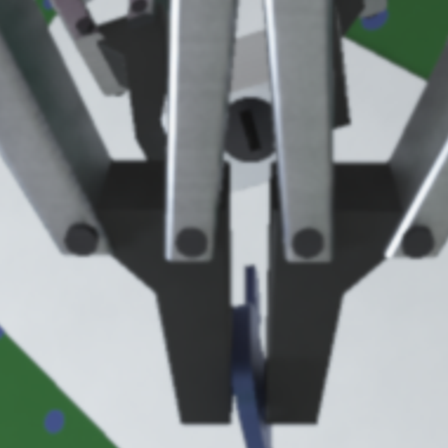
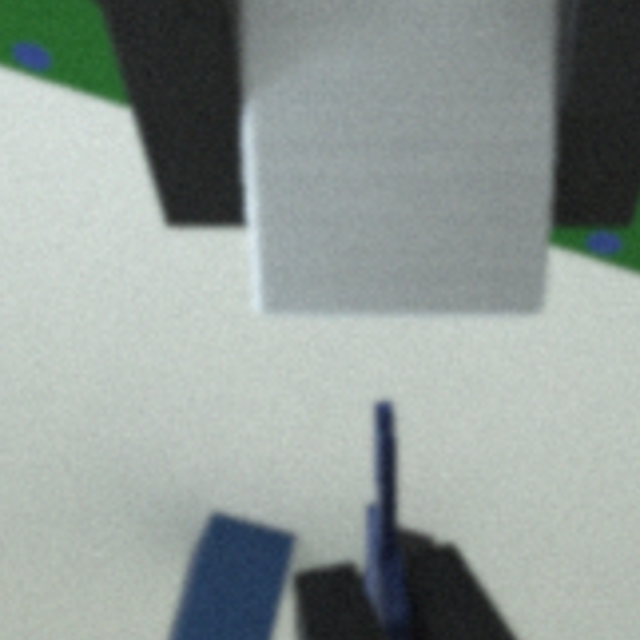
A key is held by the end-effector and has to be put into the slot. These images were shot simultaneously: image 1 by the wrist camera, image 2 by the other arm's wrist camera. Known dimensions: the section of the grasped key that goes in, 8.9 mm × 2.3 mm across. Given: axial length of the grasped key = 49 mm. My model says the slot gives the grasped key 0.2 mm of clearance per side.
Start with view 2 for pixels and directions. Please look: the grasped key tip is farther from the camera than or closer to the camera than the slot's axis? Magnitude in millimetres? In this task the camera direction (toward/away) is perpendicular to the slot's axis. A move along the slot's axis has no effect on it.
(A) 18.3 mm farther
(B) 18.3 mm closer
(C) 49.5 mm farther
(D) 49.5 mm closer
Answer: A

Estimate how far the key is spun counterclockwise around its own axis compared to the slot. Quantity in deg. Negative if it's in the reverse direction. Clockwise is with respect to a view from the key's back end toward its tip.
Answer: -7

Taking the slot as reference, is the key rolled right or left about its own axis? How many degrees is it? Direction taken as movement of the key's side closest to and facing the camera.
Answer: 7 deg right

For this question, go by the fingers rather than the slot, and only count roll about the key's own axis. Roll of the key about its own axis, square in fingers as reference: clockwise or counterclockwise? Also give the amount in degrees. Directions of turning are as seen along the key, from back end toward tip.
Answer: 10 deg counterclockwise

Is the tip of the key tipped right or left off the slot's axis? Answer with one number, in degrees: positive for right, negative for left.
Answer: 0
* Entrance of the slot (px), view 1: (250, 130)
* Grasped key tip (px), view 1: (252, 274)
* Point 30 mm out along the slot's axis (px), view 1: (250, 198)
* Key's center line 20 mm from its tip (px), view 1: (253, 334)
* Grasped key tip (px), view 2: (384, 405)
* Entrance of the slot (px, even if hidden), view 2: (425, 284)
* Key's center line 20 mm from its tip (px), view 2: (385, 524)
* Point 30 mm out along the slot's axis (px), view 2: (422, 505)
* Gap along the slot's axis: 27.4 mm
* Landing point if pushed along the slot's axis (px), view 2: (383, 218)
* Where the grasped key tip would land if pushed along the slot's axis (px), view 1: (252, 209)

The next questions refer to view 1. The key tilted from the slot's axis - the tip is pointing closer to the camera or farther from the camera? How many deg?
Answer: 1 deg closer
